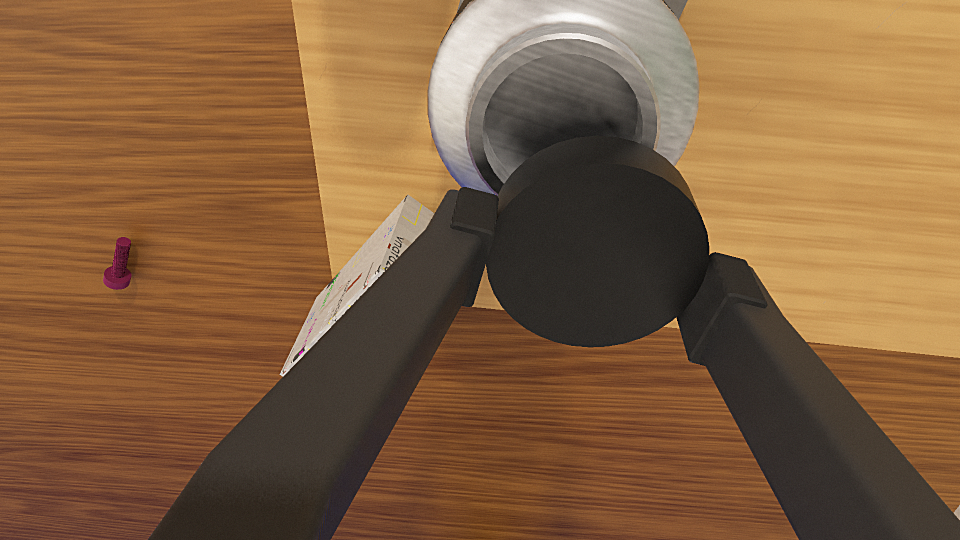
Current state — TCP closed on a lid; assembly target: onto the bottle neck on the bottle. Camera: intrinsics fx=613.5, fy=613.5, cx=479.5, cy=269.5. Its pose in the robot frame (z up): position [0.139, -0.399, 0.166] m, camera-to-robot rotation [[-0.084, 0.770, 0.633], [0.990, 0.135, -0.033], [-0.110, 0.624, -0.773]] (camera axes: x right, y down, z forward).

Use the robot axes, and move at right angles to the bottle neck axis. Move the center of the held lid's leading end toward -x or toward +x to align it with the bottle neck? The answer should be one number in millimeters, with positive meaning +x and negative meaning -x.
-22.0
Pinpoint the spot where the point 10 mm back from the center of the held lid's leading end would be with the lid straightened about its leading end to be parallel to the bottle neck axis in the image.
(593, 253)
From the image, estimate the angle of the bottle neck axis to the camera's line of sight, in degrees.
22
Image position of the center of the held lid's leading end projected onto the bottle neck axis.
(561, 137)
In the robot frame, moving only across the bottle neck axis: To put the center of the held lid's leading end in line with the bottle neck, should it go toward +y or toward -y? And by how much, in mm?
10.7 mm -y
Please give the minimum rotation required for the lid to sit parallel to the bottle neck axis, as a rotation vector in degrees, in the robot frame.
[0, 0, 0]
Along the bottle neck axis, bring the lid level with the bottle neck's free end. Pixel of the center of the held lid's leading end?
(590, 227)
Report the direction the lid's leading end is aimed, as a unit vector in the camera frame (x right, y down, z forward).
[0.08, -0.56, 0.82]
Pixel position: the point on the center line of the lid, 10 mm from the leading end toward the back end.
(593, 253)
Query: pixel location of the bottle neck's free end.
(561, 135)
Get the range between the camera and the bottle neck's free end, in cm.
13.8 cm
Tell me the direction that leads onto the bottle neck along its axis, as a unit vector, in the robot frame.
[0.08, -0.02, -1.00]
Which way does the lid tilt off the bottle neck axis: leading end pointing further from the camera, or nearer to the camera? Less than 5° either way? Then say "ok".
ok
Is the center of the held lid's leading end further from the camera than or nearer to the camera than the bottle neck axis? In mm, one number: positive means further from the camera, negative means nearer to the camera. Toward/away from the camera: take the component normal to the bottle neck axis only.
24.1
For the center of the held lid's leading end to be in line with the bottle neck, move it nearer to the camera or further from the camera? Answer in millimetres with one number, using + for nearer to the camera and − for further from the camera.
24.1
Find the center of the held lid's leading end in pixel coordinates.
(590, 230)
